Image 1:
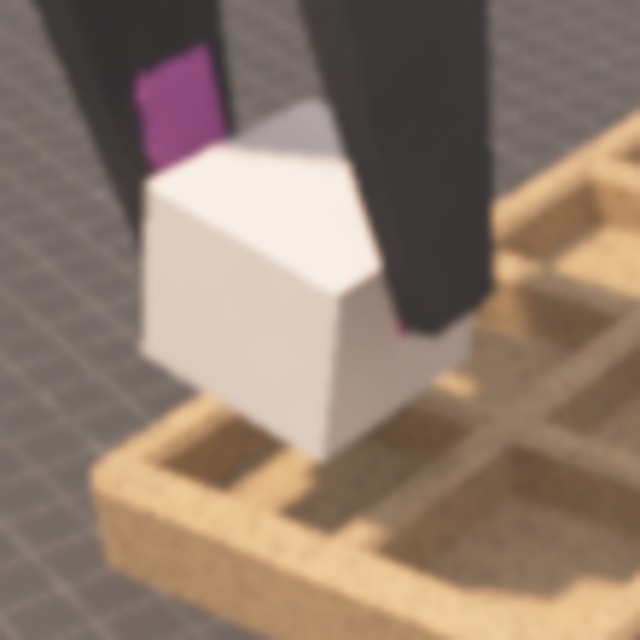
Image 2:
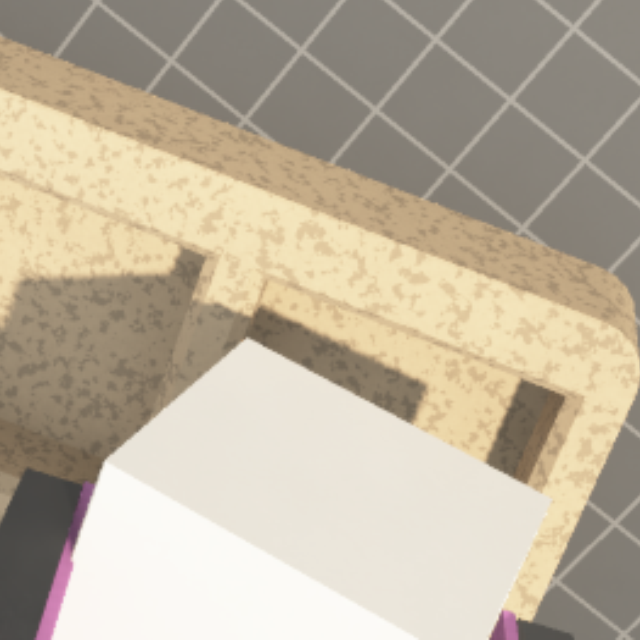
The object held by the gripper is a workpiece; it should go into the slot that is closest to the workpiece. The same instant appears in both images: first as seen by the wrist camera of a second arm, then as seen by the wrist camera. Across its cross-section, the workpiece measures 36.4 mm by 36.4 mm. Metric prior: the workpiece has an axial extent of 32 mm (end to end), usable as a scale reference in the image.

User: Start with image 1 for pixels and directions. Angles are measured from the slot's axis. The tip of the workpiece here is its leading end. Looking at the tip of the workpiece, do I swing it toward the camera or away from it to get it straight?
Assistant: Toward

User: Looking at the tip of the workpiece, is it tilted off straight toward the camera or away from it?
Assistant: Away

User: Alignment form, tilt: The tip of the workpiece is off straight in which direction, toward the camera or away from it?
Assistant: The tip is off straight by 9° away from the camera.

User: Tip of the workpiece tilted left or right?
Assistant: Left
